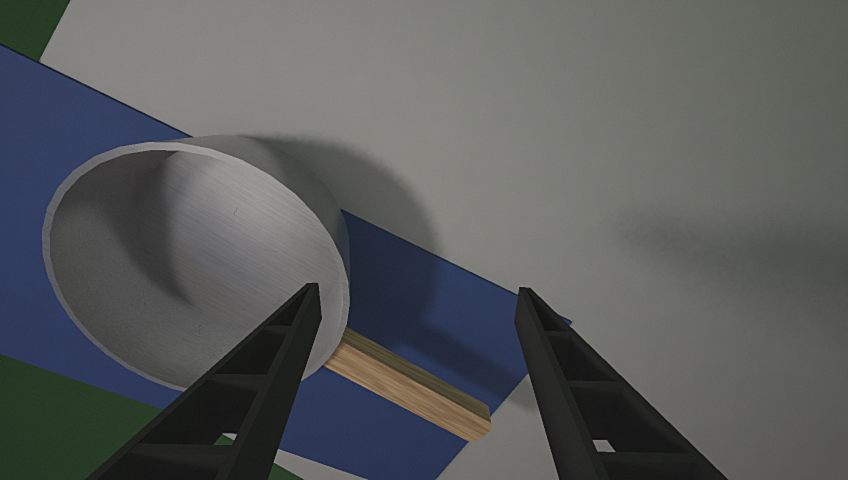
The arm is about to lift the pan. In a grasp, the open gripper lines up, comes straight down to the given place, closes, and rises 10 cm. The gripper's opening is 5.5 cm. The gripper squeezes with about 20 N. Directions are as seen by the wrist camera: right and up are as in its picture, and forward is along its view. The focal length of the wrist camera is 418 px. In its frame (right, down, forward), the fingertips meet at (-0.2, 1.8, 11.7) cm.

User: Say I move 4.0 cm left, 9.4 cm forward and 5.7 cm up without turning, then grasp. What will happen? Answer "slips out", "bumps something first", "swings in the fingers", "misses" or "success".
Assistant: bumps something first

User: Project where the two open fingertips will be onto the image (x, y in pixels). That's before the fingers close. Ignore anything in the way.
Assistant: (286, 161) and (395, 163)

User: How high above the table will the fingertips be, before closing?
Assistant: 3.7 cm

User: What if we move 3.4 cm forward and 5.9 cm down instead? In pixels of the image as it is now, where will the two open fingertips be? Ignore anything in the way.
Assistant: (343, 449) and (495, 452)

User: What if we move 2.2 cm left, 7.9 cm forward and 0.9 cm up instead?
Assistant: (315, 257) and (433, 259)

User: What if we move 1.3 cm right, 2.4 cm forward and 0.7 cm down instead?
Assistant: (376, 310) and (539, 313)

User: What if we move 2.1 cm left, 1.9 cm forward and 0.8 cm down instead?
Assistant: (271, 316) and (440, 320)
